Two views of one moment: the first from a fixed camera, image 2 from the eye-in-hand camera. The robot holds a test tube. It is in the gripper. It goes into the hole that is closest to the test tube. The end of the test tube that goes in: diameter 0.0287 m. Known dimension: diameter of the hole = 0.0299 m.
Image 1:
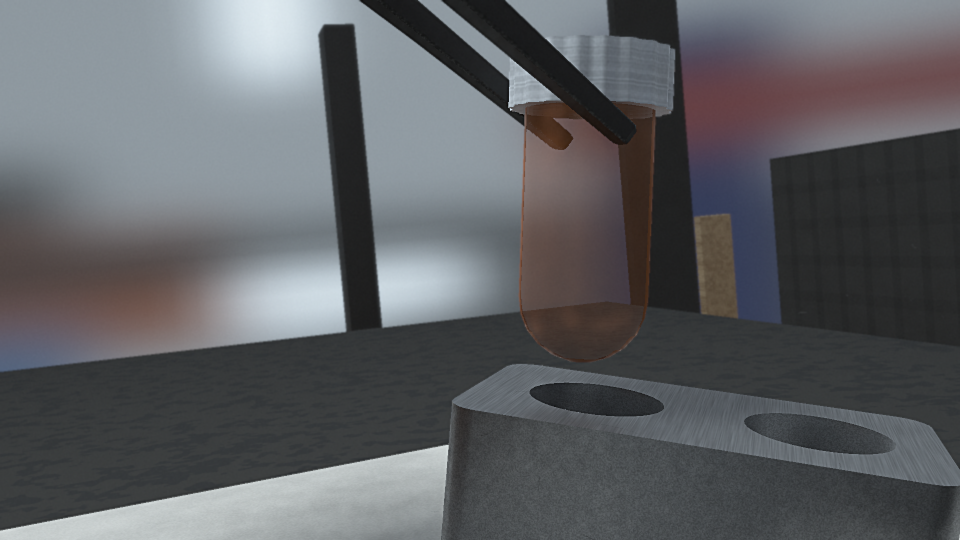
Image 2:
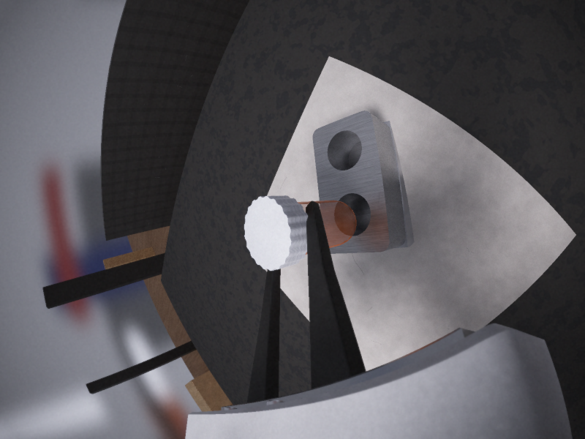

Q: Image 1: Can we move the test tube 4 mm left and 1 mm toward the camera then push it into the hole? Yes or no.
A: No. That move goes the wrong way. Tilt the test tube's rear end 3 degrees right and 3 degrees toward the camera, pivoting on its tip. Move the test tube 4 mm right and 1 mm toward the camera. Then slide it straight in.
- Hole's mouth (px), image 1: (596, 398)
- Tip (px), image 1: (580, 360)
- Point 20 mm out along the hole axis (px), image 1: (604, 309)
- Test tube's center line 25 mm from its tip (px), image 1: (584, 248)
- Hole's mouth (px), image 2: (351, 214)
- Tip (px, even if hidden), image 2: (346, 221)
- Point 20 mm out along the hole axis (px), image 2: (335, 214)
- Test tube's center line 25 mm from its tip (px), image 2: (322, 224)
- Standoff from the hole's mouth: 8 mm
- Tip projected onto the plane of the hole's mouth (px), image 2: (352, 220)
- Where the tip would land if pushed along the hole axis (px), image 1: (577, 395)
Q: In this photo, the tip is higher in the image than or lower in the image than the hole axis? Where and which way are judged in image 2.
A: Lower
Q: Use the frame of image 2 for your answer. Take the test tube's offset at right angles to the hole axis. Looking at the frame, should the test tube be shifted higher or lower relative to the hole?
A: Higher
